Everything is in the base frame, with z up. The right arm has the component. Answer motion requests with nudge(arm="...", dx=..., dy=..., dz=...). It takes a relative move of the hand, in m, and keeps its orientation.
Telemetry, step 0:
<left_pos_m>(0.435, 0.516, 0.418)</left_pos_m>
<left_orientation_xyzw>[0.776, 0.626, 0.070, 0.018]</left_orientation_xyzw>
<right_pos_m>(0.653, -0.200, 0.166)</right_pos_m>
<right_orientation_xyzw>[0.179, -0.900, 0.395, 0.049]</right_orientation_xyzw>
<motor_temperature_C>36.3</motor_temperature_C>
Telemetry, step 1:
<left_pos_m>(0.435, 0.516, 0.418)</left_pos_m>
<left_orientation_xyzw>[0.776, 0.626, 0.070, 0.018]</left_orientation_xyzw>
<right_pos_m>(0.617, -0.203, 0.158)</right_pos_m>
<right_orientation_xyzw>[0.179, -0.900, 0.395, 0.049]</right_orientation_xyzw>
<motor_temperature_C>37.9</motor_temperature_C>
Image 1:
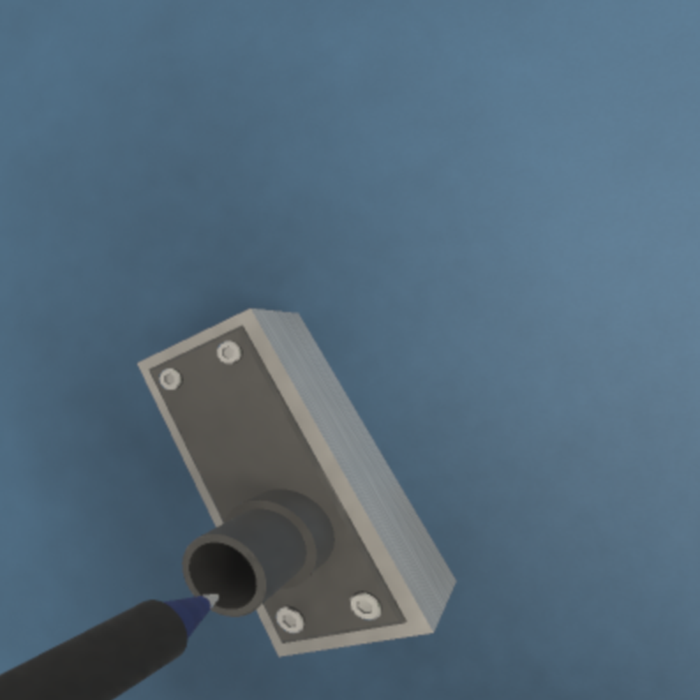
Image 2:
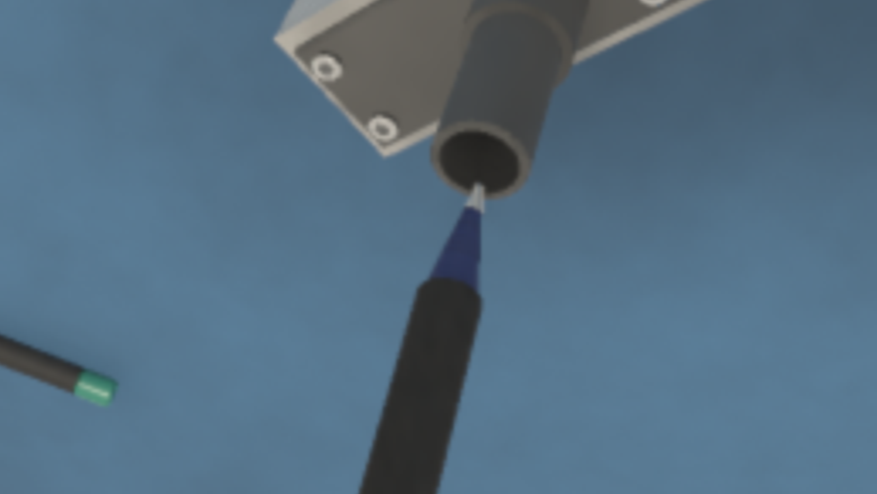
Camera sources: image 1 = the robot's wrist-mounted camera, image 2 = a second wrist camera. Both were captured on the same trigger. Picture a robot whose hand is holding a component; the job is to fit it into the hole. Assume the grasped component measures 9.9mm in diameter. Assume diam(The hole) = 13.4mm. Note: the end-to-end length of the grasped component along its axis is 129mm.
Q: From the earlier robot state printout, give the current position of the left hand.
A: (0.435, 0.516, 0.418)
